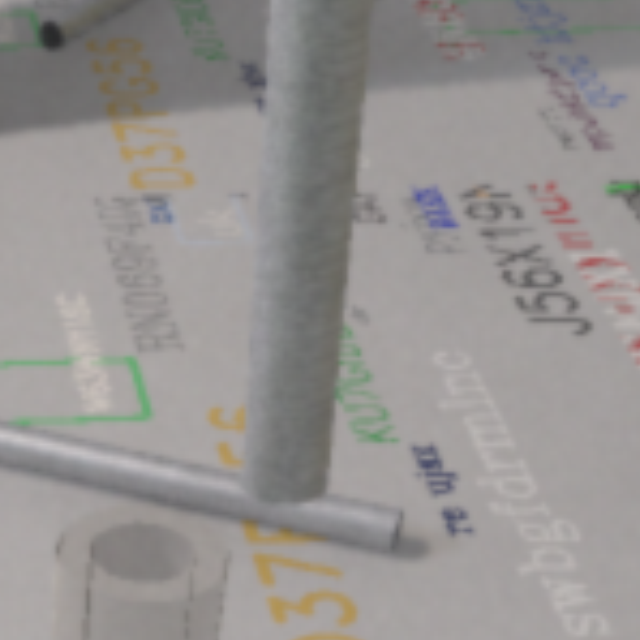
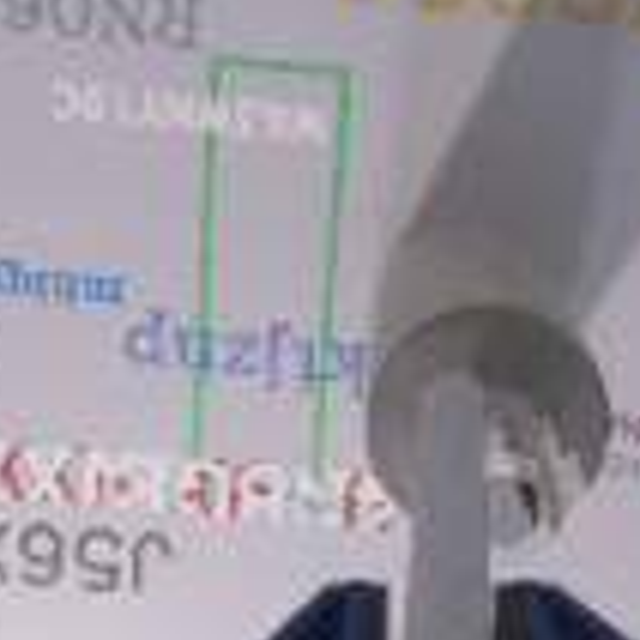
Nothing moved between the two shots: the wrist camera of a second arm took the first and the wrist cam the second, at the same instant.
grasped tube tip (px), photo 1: [284, 483]
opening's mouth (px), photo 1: [142, 552]
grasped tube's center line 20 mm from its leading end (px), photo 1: [301, 261]
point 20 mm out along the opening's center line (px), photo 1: [163, 333]
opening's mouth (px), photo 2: [503, 511]
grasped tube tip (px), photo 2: [454, 401]
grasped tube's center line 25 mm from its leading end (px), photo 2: [451, 473]
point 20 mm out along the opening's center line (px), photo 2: [514, 567]
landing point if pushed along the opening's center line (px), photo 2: [453, 398]
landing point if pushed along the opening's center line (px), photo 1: [282, 497]

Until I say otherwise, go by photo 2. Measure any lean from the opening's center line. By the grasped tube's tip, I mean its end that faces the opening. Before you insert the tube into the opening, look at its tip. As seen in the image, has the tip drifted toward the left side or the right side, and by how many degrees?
The right side, 3 degrees

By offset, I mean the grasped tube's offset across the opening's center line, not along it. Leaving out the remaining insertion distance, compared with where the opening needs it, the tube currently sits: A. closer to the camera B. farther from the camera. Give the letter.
A

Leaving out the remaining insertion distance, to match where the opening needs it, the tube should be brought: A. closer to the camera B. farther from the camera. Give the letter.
B

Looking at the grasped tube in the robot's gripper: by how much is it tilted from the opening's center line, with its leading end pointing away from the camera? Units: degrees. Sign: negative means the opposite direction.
-2

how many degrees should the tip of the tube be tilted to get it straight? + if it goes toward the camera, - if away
-2°

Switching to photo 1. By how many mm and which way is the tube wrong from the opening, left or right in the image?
11.2 mm right

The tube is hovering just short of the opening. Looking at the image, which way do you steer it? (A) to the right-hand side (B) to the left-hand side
B
